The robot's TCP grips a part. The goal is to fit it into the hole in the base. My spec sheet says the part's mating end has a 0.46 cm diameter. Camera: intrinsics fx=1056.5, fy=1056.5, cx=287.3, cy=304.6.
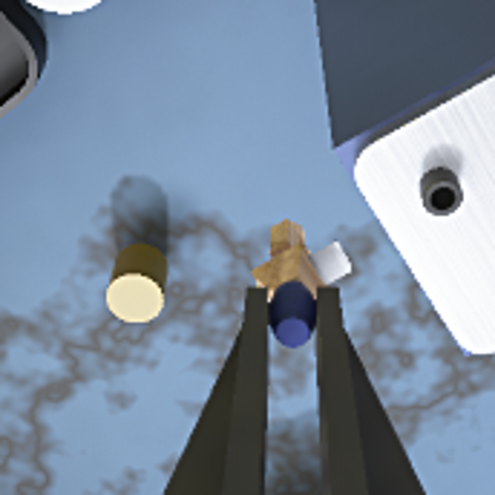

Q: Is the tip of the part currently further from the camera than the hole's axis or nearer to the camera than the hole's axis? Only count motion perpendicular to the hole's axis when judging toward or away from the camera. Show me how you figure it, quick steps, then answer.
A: Tip at (291, 233), hole at (442, 198)
Gap along the axis ≈ 16.2 mm
Pushed straight in, it lands at (290, 194)
Its miss has a component of 32.5 px nearer to the camera
Scale that way ≈ 4.65 px/mm
Offset = 32.5 / 4.65 = 7.0 mm
=> nearer
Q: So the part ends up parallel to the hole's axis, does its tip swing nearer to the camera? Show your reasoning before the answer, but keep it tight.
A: If it were straight, the part would be seen about 28° from end-on
It's seen about 20° from end-on
Its tail end leans 28 - 20 = 8° nearer to the camera, so its tip points further from the camera
=> yes
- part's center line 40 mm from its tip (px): (292, 330)
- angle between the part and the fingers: 0°
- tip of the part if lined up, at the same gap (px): (455, 238)
